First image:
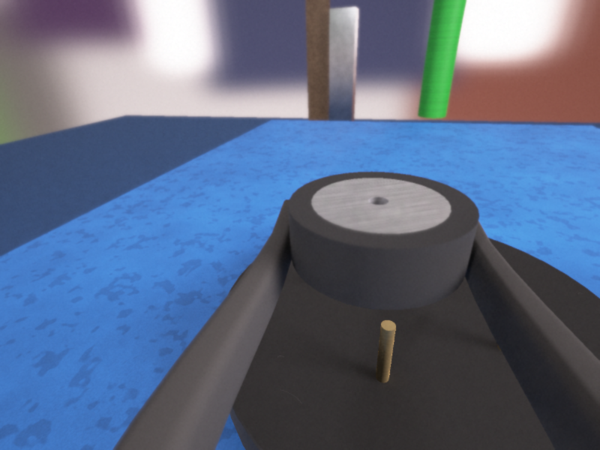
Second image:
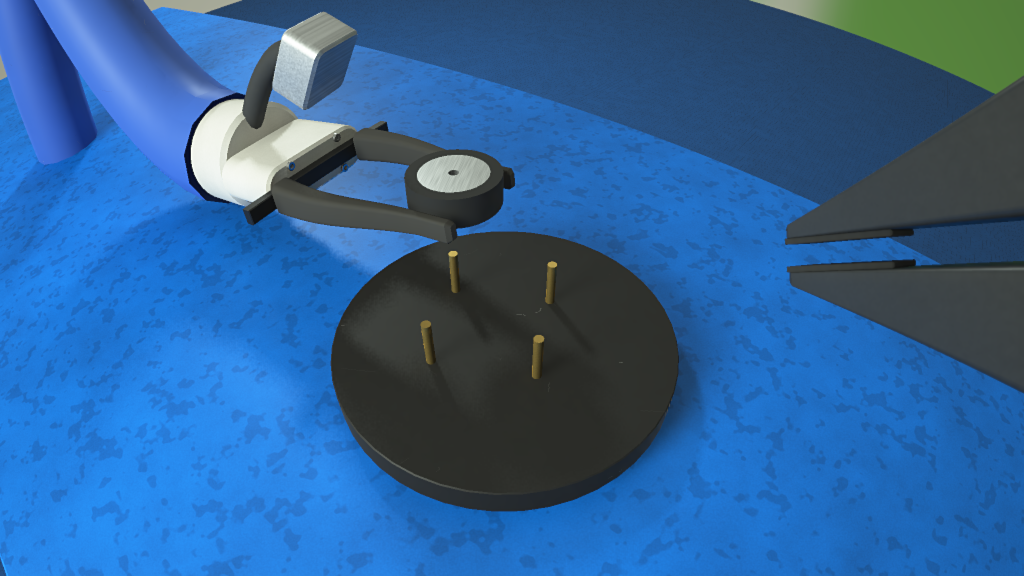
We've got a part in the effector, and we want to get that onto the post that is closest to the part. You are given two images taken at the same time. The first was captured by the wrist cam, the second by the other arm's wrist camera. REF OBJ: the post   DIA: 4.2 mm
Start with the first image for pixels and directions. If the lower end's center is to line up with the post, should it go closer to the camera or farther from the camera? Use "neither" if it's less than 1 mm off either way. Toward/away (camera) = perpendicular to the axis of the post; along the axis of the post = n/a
Farther
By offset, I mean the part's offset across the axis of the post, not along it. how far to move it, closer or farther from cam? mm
farther, 2 mm
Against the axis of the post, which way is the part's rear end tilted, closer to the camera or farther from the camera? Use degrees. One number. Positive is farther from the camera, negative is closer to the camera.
0
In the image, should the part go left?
No
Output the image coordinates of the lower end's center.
[374, 254]
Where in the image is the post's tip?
[388, 325]
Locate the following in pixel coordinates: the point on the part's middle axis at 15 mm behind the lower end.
[378, 200]
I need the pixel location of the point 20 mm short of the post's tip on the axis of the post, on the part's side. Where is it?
[395, 269]
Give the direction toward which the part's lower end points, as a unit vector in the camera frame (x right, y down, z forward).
[0.04, 0.88, 0.47]
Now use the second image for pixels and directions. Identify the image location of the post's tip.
[453, 253]
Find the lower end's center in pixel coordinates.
[455, 201]
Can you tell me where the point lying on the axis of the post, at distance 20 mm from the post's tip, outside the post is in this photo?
[450, 218]
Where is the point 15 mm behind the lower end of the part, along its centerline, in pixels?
[453, 172]
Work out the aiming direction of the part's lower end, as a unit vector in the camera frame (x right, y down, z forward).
[0.00, 0.74, 0.67]
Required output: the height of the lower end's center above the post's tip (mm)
25 mm
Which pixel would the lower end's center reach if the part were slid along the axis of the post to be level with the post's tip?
[458, 246]
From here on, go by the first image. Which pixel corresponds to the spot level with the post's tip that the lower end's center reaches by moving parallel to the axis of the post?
[368, 326]
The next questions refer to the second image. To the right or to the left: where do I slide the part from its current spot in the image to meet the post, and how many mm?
To the left, 3 mm
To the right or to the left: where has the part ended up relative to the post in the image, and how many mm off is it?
To the right, 3 mm
